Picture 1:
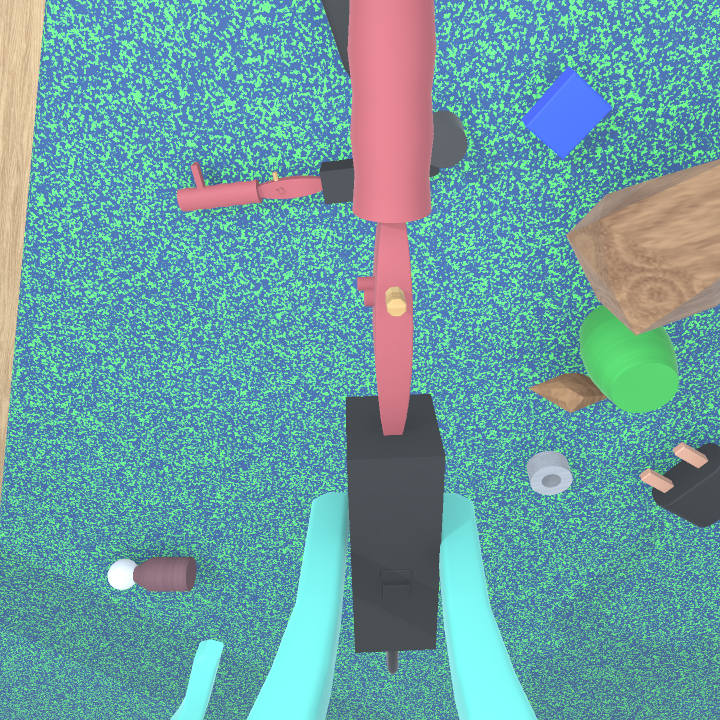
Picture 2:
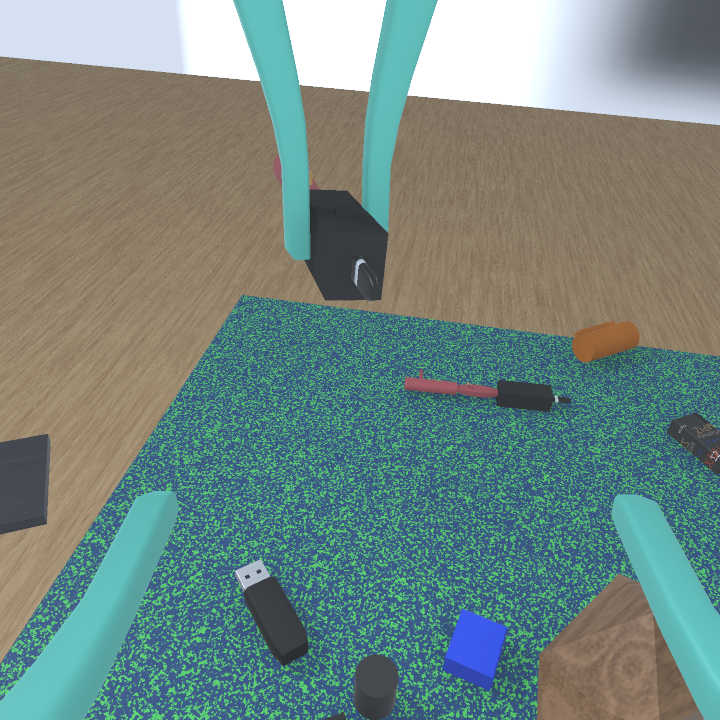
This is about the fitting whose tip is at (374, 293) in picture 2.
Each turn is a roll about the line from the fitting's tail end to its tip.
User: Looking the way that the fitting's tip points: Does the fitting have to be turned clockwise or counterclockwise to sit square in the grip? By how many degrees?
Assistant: clockwise, 4.2 deg

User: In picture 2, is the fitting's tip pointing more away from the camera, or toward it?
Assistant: toward

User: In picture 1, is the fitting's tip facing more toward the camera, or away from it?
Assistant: away

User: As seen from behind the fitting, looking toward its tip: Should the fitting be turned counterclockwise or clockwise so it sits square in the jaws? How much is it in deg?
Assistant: clockwise, 4.2 deg
